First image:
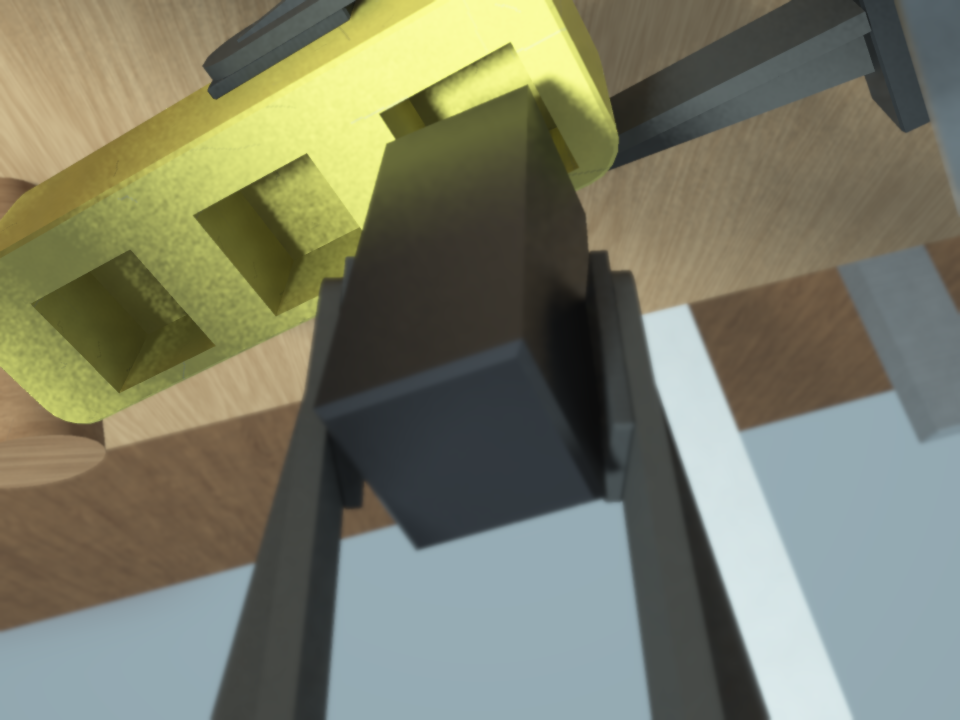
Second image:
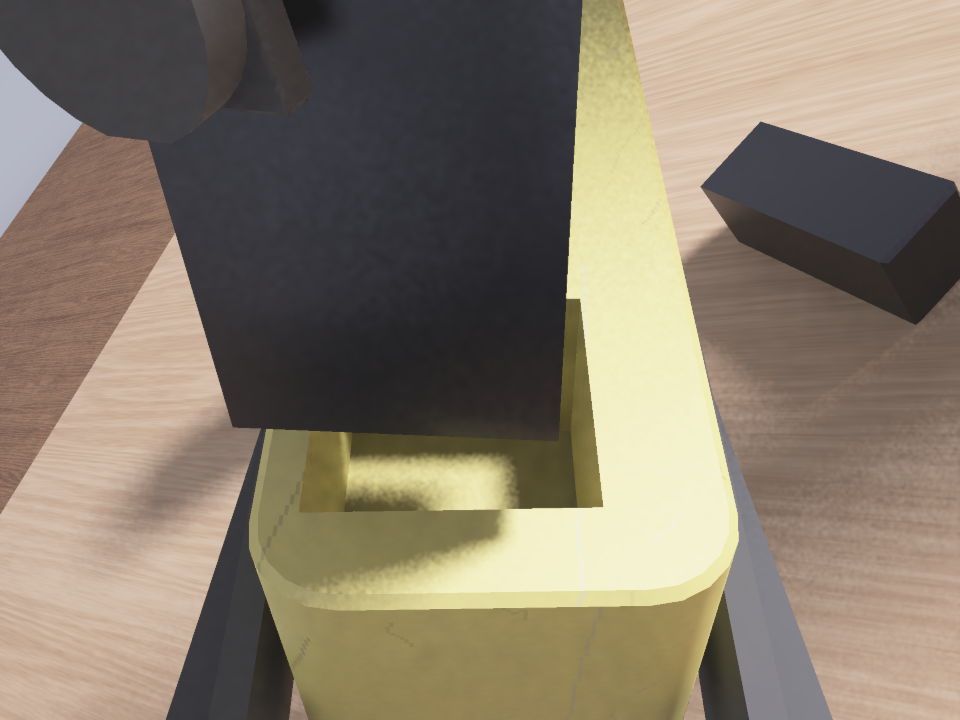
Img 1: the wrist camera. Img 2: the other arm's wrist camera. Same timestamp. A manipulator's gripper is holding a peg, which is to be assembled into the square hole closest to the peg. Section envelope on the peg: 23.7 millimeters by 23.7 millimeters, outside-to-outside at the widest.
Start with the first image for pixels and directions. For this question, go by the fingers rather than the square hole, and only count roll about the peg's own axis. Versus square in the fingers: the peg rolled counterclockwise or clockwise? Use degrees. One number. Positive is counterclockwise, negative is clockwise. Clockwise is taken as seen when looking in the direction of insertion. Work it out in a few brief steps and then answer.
Across its tip, its midline runs from [427, 200] to [551, 151]
Square in the fingers, that would run from [420, 176] to [556, 176]
So it's rolled about 24° counterclockwise
Answer: 24
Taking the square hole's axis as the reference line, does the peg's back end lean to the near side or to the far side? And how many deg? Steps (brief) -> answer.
Tip at [488, 176]
50 mm back along its center line: [471, 375]
If it were straight, that would be at [484, 369]
The difference has a component of 6.4 px to the far side
At about 6.74 px/mm, that's 6.4 / 6.74 = 0.9 mm
Its back end leans asin(0.9 / 50) = 1° that way, so its tip points to the near side
Answer: 1° to the far side
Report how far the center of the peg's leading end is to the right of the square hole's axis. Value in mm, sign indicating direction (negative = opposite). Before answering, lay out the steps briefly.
Tip at [488, 176], square hole at [480, 141]
Gap along the axis ≈ 7.7 mm
Pushed straight in, it lands at [488, 155]
Its miss has a component of 8.5 px right
Scale that way ≈ 6.13 px/mm
Offset = 8.5 / 6.13 = 1.4 mm
Answer: 1.4
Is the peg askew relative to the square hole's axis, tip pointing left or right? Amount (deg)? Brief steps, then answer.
Tip at [488, 176]
50 mm back along its center line: [471, 375]
If it were straight, that would be at [484, 369]
The difference has a component of 13.3 px left
At about 8.51 px/mm, that's 13.3 / 8.51 = 1.6 mm
Its back end leans asin(1.6 / 50) = 2° that way, so its tip points right
Answer: 2° right
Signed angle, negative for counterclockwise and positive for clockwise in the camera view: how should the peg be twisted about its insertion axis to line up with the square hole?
-5°
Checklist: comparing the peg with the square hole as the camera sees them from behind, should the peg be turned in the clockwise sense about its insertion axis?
No
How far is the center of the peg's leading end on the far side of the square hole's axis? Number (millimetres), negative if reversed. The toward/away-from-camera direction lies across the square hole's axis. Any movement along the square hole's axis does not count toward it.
2.4
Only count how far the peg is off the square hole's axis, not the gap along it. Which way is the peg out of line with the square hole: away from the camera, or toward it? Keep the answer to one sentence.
It is out of line away from the camera.
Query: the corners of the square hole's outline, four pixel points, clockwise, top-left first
[378, 113], [510, 41], [579, 167], [453, 229]
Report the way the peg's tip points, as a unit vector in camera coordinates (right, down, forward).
[0.05, -0.61, 0.79]
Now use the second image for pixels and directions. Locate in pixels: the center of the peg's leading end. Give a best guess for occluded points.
[414, 333]
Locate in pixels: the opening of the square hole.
[452, 395]
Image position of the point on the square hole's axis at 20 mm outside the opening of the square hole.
[441, 212]
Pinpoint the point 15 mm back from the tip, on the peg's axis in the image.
[400, 177]
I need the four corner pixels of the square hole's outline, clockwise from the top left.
[328, 303], [580, 298], [603, 507], [298, 512]
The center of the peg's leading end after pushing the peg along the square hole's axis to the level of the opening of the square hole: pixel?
[420, 395]
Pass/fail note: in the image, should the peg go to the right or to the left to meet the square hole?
To the right
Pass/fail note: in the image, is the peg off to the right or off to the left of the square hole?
Off to the left
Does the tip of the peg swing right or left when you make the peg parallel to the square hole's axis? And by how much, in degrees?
0°
